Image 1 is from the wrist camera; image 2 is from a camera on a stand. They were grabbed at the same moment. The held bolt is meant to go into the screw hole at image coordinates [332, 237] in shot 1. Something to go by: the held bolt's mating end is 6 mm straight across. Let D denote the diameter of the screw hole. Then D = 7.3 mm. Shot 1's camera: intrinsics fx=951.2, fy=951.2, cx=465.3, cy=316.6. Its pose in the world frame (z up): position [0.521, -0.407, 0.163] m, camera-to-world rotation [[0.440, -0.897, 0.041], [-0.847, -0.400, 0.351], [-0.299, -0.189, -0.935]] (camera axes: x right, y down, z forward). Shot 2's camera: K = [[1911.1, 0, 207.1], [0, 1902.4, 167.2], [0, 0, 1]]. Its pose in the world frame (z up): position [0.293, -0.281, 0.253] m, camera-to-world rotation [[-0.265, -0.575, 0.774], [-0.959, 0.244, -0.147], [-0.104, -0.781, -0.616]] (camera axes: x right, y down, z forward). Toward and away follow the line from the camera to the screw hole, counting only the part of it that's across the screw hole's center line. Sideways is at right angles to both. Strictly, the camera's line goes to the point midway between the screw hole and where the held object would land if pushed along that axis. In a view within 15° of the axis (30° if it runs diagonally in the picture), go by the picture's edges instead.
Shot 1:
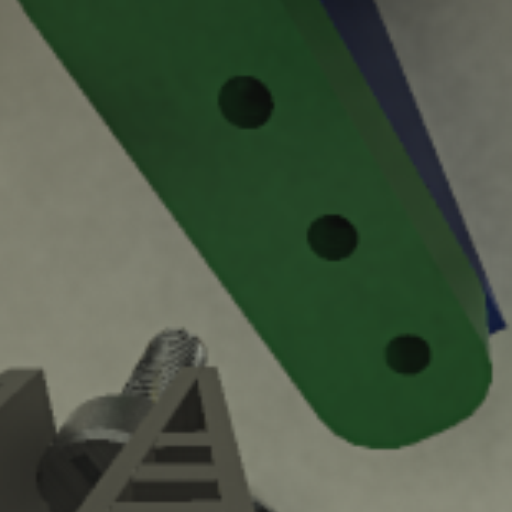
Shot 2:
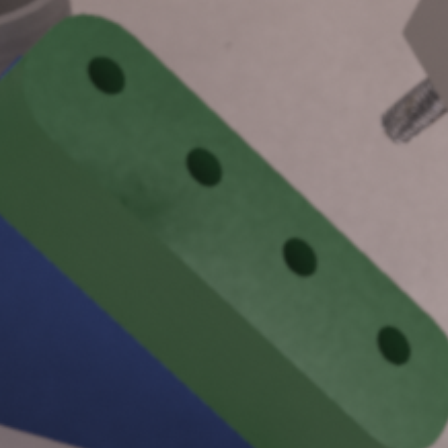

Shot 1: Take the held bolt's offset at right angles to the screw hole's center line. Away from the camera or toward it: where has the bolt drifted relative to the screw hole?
Toward it
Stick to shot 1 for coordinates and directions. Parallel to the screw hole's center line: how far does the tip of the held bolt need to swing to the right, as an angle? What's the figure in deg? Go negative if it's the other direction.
-0.9
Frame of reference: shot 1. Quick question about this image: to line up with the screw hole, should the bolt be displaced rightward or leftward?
It should be displaced rightward.
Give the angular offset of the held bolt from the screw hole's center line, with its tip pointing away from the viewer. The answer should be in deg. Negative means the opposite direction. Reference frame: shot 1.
1.7
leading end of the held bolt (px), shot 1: [178, 352]
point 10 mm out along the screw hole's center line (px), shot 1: [325, 268]
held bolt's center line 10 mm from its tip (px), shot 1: [151, 405]
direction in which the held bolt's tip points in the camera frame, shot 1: [-0.02, -0.45, 0.89]
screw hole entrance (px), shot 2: [299, 257]
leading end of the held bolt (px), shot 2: [394, 127]
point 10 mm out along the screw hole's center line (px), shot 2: [335, 233]
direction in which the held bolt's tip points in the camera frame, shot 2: [-0.53, 0.46, 0.72]
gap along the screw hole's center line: 42.0 mm
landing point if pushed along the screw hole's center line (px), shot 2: [237, 241]
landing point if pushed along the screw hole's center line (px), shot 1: [250, 198]
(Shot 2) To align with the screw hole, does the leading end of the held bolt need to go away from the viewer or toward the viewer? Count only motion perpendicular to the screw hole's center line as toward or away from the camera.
away
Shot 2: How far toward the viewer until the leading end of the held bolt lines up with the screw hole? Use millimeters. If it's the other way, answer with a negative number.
-9.7
